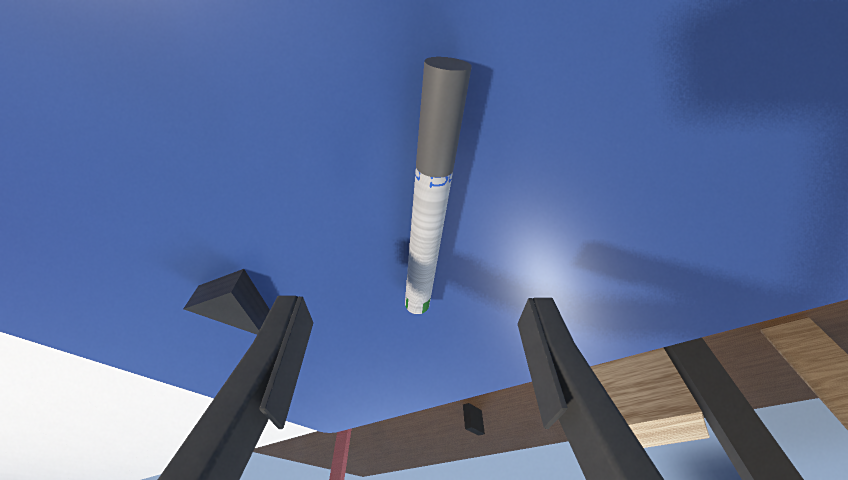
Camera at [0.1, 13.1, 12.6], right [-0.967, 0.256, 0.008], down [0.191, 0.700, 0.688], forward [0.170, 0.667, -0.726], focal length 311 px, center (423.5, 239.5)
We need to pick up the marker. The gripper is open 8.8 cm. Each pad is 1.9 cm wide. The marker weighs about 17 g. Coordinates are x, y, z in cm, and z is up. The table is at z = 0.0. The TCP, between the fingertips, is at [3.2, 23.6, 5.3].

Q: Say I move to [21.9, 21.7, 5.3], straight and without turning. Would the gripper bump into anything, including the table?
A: No

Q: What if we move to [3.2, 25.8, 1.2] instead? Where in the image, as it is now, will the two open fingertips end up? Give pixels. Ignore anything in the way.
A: [348, 269] and [506, 270]
